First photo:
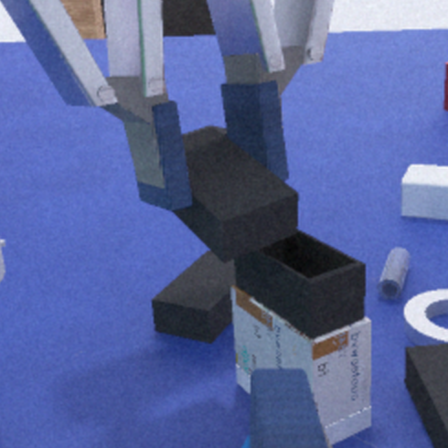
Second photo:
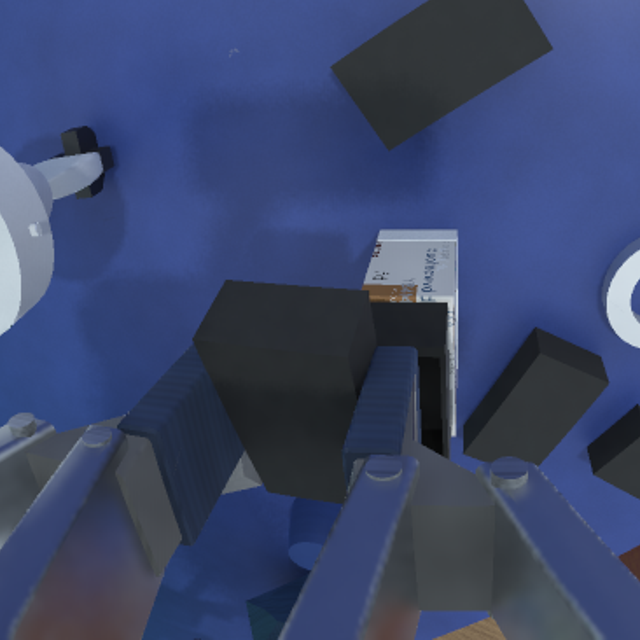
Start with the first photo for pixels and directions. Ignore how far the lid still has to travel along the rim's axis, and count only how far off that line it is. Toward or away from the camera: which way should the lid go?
Toward the camera
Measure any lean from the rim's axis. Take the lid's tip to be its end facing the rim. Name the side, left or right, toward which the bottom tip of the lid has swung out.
left
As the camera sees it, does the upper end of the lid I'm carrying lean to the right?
Yes
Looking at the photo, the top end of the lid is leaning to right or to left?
right
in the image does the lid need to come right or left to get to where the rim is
right
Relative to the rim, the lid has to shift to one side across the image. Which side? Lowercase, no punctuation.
right
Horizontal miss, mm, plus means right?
-23.6 mm
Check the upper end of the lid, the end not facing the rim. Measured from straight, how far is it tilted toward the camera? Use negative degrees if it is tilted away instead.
13°
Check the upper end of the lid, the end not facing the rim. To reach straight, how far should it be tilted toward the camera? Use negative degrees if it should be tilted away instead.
-13°
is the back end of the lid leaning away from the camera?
no
